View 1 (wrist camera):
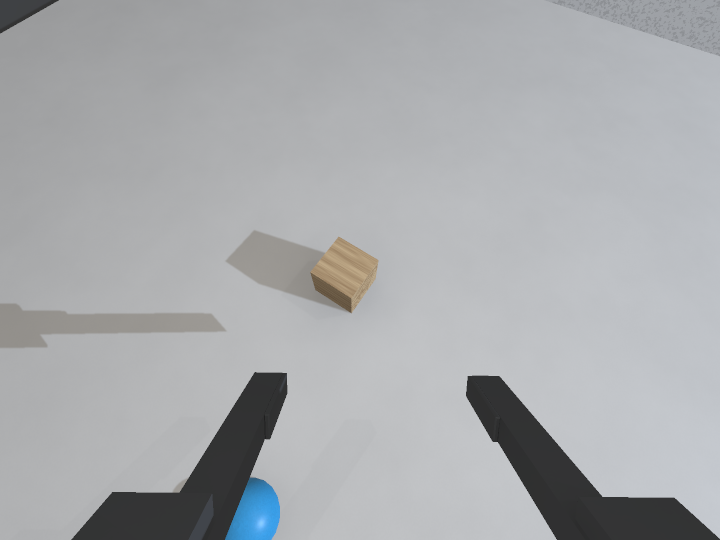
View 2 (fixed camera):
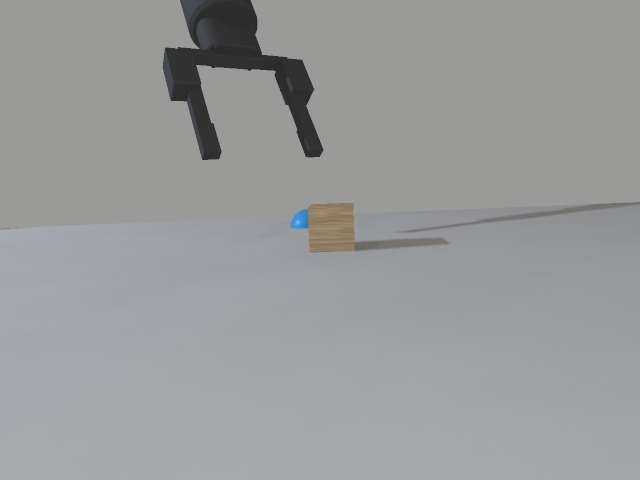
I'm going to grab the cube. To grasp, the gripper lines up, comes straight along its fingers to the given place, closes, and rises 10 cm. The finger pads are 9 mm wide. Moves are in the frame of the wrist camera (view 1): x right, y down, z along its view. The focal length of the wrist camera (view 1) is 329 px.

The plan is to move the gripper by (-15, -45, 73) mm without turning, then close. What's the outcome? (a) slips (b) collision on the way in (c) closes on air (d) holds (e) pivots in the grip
d

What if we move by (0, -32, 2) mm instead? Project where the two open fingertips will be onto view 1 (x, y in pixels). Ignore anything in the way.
(288, 306) and (464, 309)

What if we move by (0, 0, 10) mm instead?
(292, 375) and (459, 377)
